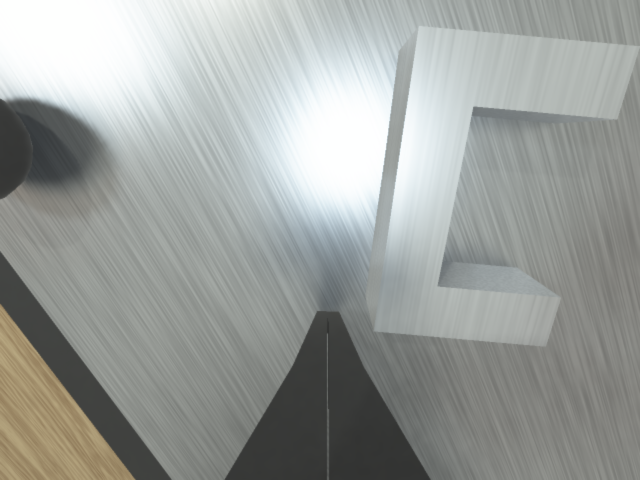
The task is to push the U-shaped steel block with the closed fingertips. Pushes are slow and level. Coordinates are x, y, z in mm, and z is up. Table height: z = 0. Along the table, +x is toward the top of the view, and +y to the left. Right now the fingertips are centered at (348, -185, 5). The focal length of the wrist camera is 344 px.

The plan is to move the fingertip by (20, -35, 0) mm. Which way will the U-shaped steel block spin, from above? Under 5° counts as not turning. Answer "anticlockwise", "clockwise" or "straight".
anticlockwise

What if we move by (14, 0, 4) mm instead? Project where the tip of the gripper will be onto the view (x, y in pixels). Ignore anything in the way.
(328, 291)
